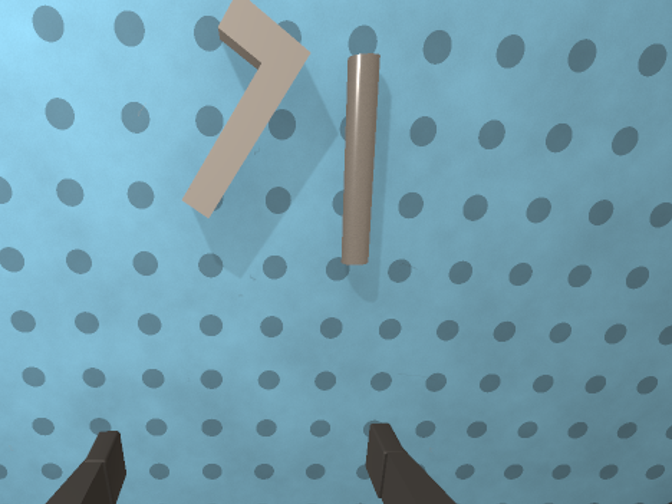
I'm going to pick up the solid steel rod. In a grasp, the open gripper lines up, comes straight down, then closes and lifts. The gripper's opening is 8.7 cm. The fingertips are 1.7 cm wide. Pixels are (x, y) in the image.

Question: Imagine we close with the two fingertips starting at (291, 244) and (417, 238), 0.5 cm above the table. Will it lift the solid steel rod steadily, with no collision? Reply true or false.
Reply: true
